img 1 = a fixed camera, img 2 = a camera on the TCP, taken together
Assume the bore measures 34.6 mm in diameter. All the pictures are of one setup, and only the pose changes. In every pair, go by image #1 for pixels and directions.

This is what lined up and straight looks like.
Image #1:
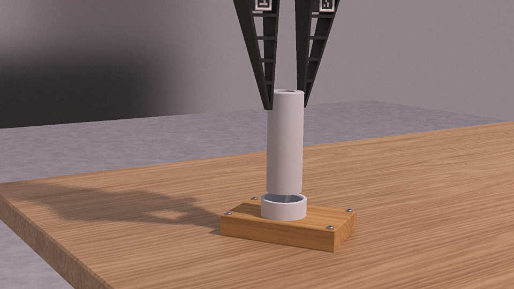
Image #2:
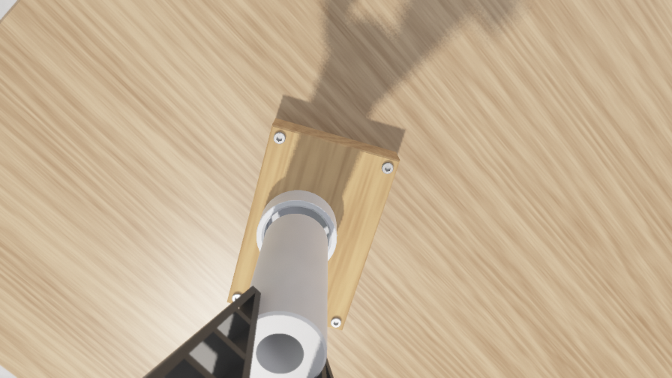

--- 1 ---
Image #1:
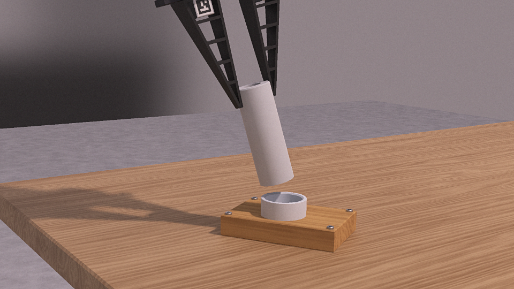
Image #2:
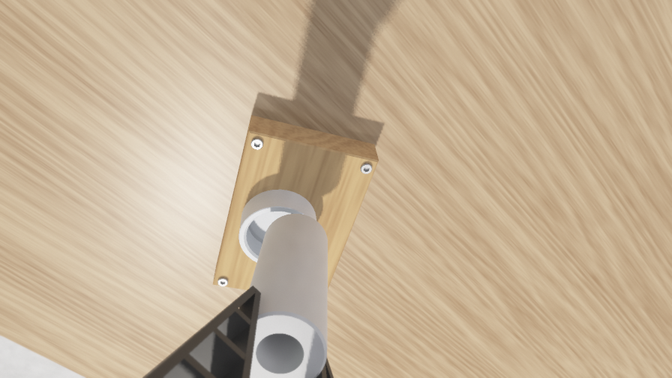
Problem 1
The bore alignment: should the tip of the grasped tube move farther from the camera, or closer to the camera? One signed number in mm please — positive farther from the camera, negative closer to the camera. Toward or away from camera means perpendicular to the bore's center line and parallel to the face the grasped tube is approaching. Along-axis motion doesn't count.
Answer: -10.3
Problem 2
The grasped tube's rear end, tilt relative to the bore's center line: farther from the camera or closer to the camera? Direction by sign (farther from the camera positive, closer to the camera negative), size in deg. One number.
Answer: -2

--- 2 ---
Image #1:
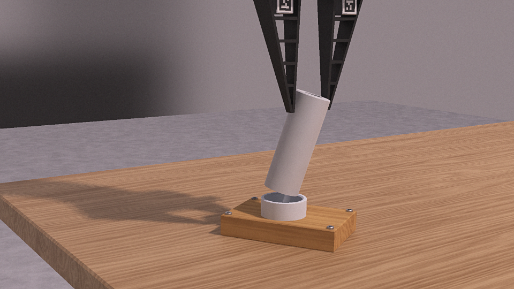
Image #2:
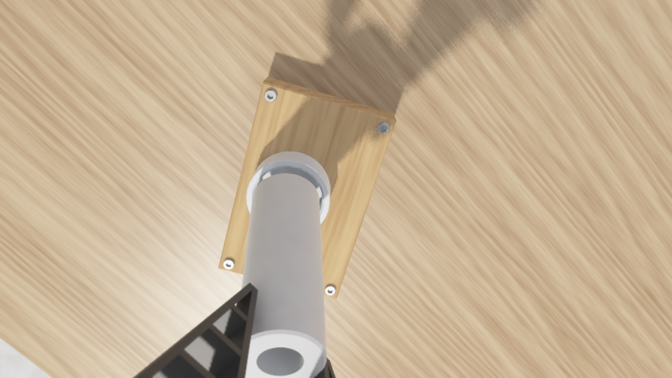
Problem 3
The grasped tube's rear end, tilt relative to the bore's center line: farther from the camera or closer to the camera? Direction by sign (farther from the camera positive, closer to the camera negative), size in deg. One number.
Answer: 2

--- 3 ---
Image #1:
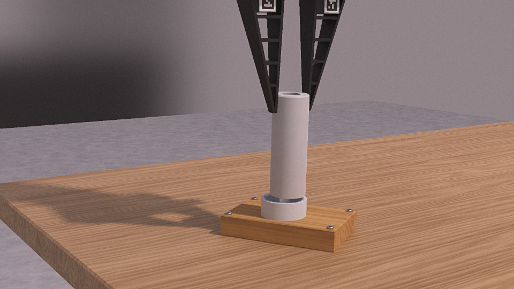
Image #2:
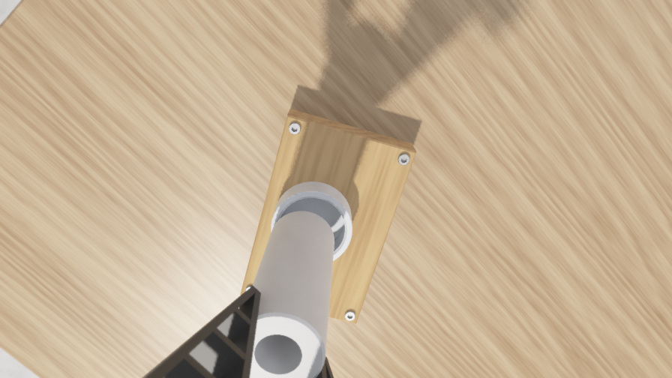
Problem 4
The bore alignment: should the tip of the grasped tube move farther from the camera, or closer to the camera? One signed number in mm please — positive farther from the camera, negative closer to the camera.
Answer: 4.9
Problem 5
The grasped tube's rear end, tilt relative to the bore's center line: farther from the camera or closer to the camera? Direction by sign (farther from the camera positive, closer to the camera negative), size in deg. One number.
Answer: -2

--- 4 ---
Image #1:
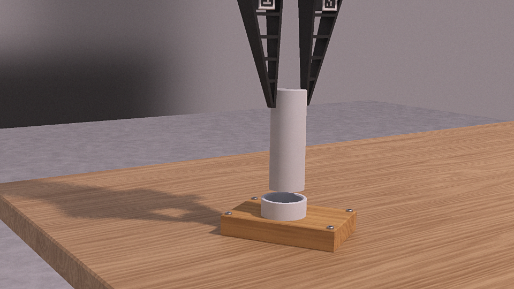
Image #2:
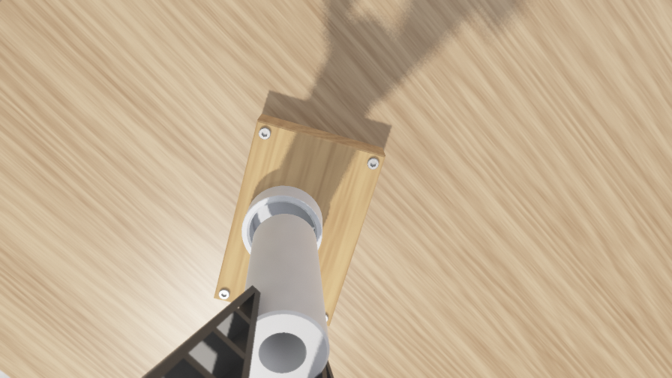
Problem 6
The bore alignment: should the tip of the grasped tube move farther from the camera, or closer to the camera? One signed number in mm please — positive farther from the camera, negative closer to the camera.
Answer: -1.7
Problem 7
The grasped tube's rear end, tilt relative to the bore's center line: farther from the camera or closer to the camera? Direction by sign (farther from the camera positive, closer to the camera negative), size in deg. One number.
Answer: 4
